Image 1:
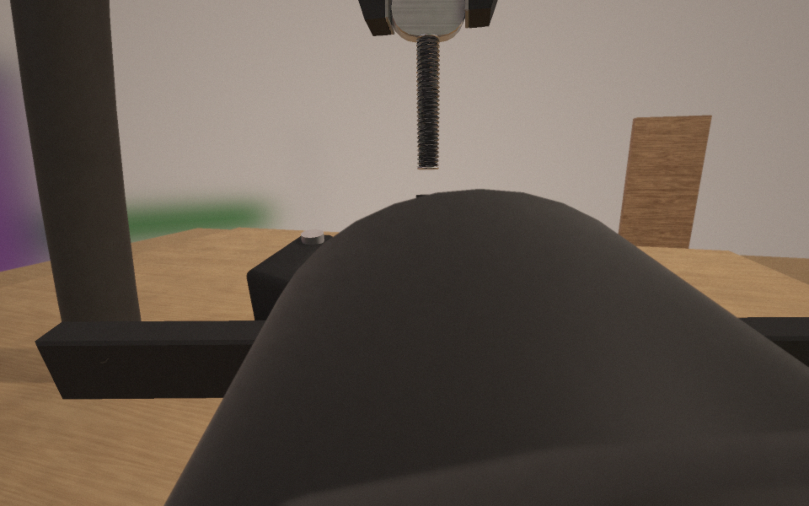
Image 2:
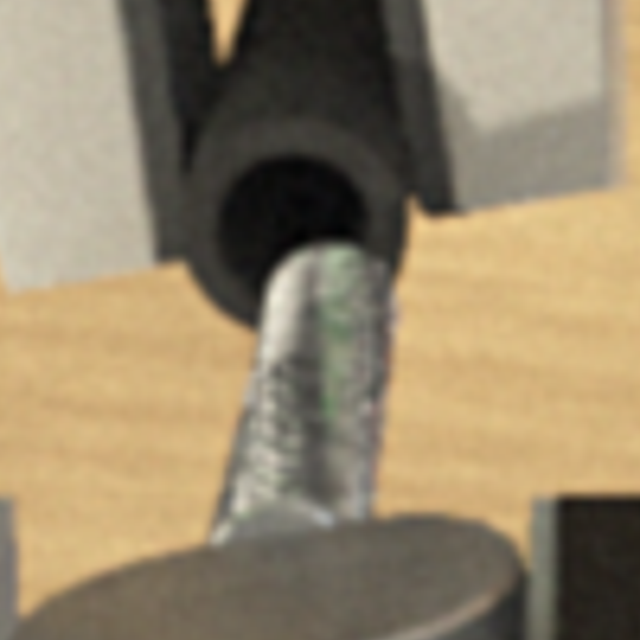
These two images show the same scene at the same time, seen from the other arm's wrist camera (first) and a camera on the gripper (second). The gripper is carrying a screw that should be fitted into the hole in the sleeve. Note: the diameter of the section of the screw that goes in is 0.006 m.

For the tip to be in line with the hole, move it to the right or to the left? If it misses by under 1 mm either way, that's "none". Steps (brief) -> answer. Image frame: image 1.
Tip at (428, 169), hole at (436, 195)
Gap along the axis ≈ 6.8 mm
Pushed straight in, it lands at (428, 195)
Its miss has a component of 8.0 px to the left
Scale that way ≈ 3.85 px/mm
Offset = 8.0 / 3.85 = 2.1 mm
Answer: right
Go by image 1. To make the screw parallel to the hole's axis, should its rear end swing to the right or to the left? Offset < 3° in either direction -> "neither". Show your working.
Tip at (428, 169)
30 mm back along its center line: (428, 46)
If it were straight, that would be at (428, 48)
The difference has a component of 0.4 px to the left
At about 4.0 px/mm, that's 0.4 / 4.0 = 0.1 mm
Its rear end leans asin(0.1 / 30) = 0° that way
Answer: neither
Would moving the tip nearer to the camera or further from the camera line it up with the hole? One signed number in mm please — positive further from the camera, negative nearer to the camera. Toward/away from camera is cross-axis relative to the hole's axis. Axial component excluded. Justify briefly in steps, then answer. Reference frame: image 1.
Image 1: tip at (428, 169), hole at (436, 195)
Image 2: tip at (333, 307), hole at (294, 229)
Let g be the gap along the axis, d the offset away from image 1's camera, and s the offset to the right in image 1
s ≈ -2.1 mm
In image 1 it looks 6.7 mm out along the axis: 1.0 g - 0.05 d = 6.7
In image 2 it looks 2.9 mm out along the axis: 0.33 g + 0.9 d + 0.28 s = 2.9
Solving: g = 6.8 mm, d = 1.4 mm
Answer: -1.4
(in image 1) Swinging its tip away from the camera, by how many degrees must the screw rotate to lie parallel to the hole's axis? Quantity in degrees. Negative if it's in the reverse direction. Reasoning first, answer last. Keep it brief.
Tip at (428, 169)
30 mm back along its center line: (428, 46)
If it were straight, that would be at (428, 48)
The difference has a component of 2.1 px nearer to the camera
At about 1.73 px/mm, that's 2.1 / 1.73 = 1.2 mm
Its rear end leans asin(1.2 / 30) = 2° that way, so its tip points further from the camera
Answer: -2
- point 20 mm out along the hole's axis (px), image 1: (436, 115)
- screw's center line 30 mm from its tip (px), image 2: (285, 559)
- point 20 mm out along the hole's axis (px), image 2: (260, 391)
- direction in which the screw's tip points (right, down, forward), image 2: [0.00, -0.11, 0.99]
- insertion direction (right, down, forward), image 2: [0.00, -0.15, 0.99]
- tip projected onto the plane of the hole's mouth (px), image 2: (342, 255)
